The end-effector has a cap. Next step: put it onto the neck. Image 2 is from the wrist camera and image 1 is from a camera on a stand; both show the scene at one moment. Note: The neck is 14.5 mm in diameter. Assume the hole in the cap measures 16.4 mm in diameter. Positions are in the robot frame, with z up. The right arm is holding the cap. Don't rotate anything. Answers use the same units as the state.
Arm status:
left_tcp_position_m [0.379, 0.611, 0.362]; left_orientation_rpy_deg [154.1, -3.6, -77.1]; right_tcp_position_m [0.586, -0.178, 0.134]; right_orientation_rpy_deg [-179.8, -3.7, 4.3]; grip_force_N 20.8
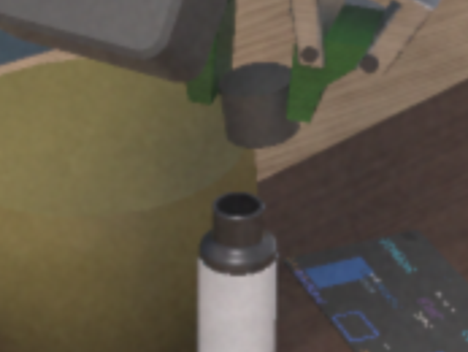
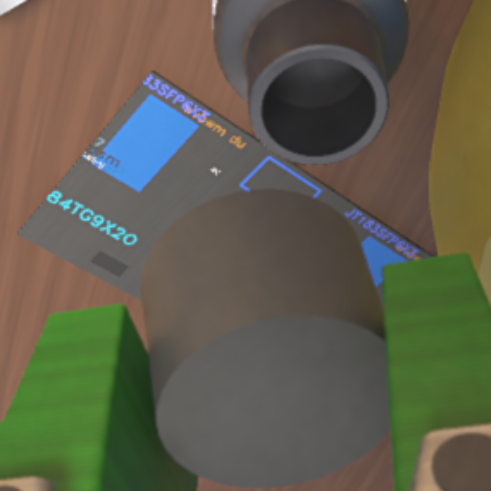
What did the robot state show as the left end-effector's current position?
[0.379, 0.611, 0.362]
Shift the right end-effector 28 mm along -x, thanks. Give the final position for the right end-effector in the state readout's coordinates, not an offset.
[0.558, -0.178, 0.134]
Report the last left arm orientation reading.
[154.1, -3.6, -77.1]
